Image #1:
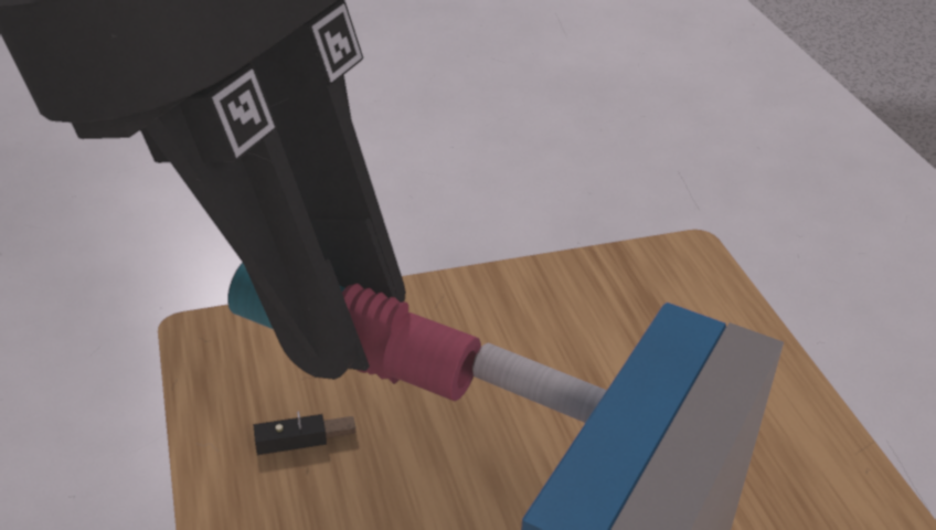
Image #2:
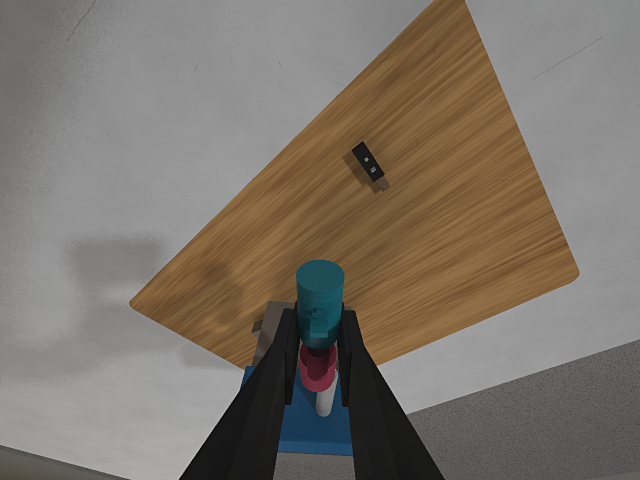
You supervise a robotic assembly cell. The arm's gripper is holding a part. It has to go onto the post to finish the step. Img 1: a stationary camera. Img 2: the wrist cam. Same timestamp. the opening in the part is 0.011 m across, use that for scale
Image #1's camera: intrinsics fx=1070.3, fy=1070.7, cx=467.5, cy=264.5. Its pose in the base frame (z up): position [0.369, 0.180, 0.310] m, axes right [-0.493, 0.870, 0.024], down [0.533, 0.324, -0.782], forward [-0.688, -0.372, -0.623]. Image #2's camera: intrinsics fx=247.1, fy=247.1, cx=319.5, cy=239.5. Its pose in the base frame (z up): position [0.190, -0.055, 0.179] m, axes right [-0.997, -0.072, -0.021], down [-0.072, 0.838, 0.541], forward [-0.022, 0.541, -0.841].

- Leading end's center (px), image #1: (466, 369)
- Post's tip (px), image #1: (480, 359)
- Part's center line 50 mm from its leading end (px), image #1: (311, 309)
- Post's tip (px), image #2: (329, 373)
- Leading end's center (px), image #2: (317, 374)
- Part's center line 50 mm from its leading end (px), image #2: (319, 313)
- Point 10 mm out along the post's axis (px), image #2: (330, 363)
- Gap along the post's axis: 0.06 cm
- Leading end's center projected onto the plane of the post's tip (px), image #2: (317, 375)
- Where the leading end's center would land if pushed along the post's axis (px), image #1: (468, 370)

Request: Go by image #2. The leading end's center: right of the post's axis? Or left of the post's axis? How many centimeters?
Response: Left, 0.62 cm

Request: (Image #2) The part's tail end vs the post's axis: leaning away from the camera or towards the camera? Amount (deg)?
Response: Towards, 1°

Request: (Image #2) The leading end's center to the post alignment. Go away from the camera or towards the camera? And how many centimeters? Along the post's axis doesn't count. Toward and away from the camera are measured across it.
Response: Away, 0.19 cm

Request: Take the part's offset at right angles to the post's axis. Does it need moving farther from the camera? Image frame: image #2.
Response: Yes.

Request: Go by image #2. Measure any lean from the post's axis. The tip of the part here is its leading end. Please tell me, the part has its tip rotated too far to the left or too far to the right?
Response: Too far to the right.

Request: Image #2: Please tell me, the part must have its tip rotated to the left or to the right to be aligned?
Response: To the left.
